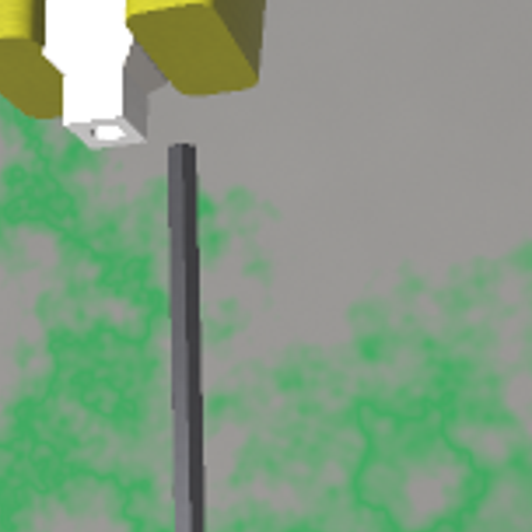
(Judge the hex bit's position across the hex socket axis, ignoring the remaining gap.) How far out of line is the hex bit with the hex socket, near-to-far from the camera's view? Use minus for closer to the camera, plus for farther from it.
-2.6 mm

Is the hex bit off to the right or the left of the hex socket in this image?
The right

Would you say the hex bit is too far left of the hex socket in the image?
No

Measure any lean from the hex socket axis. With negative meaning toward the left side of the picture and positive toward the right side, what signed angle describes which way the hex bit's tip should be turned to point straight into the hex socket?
+2.1°

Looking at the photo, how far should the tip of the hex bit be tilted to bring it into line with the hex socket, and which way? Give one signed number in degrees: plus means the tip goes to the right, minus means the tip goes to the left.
2.1°

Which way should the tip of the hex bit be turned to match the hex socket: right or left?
Right
